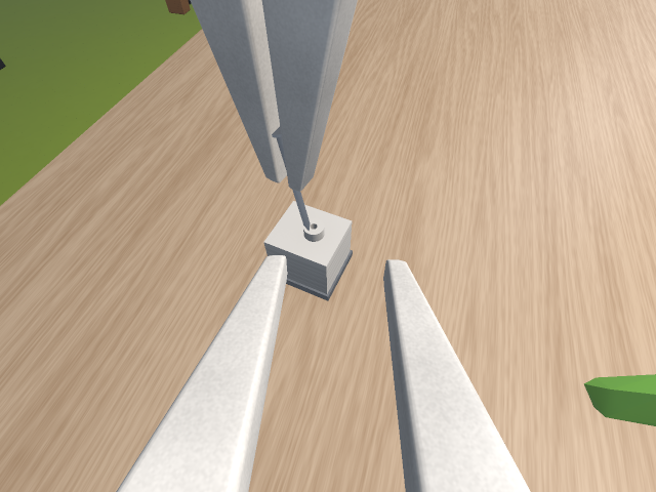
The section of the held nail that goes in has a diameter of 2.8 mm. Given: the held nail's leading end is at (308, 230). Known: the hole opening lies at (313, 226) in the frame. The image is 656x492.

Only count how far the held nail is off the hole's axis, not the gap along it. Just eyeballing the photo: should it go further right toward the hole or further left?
It should go further right.
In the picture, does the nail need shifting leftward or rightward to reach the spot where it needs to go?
It needs shifting rightward.
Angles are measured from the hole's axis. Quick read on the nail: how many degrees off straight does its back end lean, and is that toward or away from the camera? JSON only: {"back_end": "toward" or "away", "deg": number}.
{"back_end": "away", "deg": 3}
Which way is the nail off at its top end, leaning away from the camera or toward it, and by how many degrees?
Away from the camera, 3°
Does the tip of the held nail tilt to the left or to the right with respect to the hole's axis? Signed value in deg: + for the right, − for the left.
8
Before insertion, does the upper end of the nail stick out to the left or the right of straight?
left
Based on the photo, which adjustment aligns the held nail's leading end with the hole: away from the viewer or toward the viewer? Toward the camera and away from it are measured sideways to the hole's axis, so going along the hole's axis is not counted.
away
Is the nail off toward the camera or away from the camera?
toward the camera
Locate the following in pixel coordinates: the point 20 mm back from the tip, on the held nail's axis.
(298, 196)
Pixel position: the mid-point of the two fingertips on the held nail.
(290, 179)
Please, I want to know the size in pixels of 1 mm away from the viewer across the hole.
1.8
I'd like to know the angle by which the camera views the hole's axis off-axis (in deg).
40
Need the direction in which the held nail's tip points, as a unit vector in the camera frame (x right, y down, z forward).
[0.16, 0.62, 0.77]
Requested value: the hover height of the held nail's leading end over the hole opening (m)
0.0018
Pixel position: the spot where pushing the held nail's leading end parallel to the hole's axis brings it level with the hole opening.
(308, 233)
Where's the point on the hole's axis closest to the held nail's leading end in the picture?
(313, 223)
